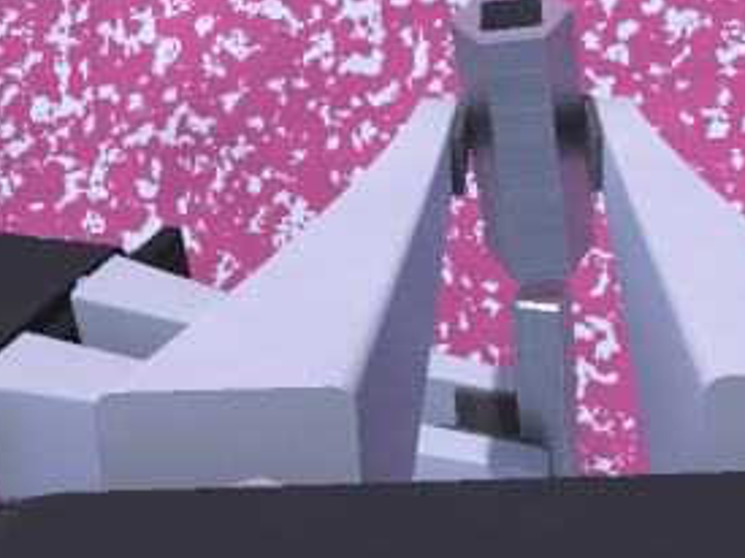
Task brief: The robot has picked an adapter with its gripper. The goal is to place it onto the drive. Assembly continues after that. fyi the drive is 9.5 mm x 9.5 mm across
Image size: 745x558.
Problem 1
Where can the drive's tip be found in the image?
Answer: (541, 290)

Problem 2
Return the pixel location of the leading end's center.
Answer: (542, 247)

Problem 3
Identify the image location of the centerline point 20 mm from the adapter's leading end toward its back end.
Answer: (530, 161)

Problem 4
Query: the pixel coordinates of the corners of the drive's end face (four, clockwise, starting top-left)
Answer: (526, 276), (567, 280), (557, 305), (514, 300)

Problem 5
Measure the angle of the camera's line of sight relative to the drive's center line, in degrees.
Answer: 56

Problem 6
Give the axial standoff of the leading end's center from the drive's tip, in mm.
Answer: 6.6

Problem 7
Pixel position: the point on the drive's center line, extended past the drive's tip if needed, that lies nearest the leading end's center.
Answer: (539, 259)

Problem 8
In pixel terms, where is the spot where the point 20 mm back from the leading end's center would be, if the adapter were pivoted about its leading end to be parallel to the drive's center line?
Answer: (536, 150)

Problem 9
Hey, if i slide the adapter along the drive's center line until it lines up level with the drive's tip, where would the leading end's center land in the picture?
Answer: (544, 278)

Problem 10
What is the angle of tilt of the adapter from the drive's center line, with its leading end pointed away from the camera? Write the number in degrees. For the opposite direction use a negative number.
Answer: +10

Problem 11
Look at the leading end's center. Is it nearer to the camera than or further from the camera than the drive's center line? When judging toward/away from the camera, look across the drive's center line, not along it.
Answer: Further

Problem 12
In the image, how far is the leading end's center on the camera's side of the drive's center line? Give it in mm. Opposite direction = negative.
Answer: -3.8

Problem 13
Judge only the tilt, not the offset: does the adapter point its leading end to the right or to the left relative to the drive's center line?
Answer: Right

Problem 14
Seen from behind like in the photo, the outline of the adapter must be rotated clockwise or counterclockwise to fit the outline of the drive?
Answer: clockwise

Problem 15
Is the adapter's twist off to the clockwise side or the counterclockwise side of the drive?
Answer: counterclockwise
